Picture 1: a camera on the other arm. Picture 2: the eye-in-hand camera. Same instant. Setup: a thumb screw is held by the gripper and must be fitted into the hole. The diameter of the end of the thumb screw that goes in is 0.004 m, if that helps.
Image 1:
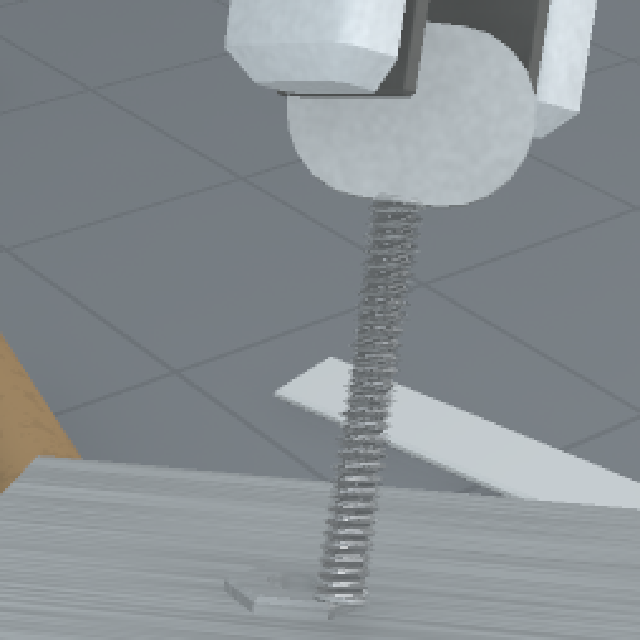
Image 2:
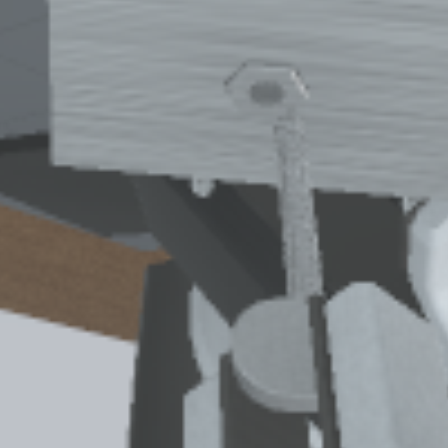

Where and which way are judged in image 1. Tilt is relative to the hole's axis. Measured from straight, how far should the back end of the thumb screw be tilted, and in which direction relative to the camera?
10°, toward the camera
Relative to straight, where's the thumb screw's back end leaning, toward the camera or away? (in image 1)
It's leaning away from the camera.
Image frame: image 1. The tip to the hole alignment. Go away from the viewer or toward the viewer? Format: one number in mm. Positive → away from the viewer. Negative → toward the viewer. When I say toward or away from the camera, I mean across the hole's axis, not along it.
5.5
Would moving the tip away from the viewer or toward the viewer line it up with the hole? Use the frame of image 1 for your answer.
away
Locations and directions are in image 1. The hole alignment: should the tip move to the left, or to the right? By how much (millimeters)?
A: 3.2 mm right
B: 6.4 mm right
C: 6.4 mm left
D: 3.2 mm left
D
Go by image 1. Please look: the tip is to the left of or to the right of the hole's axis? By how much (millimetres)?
3.2 mm right
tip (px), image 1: (339, 601)
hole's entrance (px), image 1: (297, 582)
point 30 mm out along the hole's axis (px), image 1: (329, 165)
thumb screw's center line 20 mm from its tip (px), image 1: (380, 318)
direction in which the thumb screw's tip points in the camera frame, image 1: [-0.13, 0.98, 0.18]
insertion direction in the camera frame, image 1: [-0.06, 0.94, 0.35]
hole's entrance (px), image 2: (266, 93)
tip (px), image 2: (288, 125)
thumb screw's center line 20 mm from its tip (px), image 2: (300, 247)
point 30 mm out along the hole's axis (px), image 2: (261, 318)
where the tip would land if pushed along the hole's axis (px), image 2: (288, 122)
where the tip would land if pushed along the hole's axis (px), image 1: (338, 608)
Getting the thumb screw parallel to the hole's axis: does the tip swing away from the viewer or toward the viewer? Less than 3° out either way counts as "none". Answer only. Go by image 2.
toward
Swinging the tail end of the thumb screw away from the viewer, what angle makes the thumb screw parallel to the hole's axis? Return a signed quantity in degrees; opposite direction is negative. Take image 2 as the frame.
10
